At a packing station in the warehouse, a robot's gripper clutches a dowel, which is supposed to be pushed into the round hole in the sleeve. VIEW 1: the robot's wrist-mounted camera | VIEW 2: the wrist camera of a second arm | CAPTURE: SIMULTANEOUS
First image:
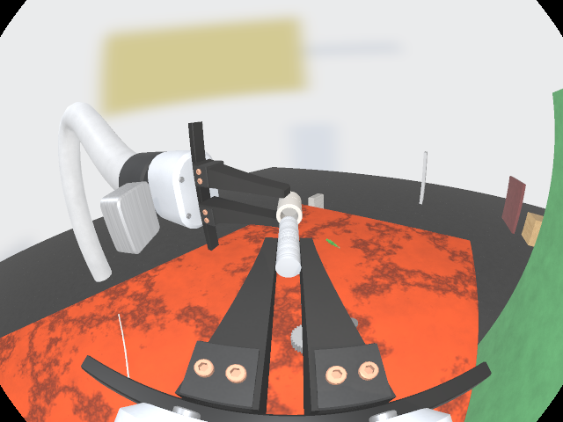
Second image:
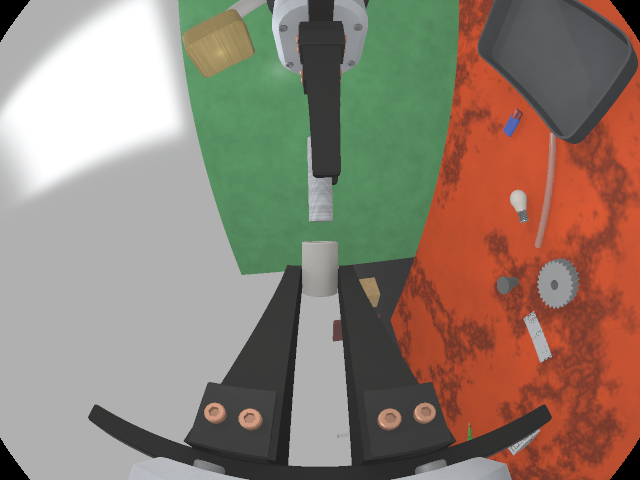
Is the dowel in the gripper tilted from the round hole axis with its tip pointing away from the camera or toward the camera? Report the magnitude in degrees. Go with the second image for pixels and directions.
1° toward

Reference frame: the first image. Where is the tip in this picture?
(288, 224)

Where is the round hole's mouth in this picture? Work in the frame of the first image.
(289, 216)

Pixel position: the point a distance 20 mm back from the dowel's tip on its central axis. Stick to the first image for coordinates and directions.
(288, 242)

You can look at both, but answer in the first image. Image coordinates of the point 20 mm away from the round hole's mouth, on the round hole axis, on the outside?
(288, 232)

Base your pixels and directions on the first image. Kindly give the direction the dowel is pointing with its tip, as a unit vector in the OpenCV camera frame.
[0.04, -0.41, 0.91]

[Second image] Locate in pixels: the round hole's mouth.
(320, 242)

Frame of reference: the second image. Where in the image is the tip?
(321, 221)

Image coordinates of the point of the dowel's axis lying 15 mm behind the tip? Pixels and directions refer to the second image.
(320, 189)

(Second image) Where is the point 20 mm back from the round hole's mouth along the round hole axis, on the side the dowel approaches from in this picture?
(320, 199)

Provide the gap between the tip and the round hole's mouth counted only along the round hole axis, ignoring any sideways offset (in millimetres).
9.7

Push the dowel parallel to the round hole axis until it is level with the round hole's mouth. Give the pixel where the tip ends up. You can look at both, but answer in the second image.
(321, 242)

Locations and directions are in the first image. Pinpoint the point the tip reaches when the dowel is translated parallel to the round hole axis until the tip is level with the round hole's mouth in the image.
(289, 217)
